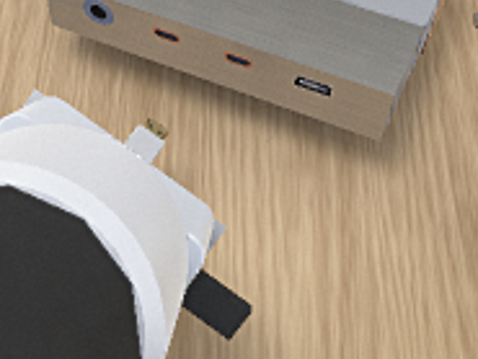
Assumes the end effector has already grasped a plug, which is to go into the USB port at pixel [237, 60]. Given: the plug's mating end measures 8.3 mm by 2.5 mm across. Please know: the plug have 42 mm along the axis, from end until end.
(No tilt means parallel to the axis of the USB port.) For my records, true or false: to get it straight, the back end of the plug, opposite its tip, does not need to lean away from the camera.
False
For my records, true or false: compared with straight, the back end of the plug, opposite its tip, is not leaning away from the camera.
True
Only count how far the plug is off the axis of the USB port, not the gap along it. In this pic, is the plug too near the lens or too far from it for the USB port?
Too far
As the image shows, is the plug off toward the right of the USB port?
No
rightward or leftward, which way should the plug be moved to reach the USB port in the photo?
rightward
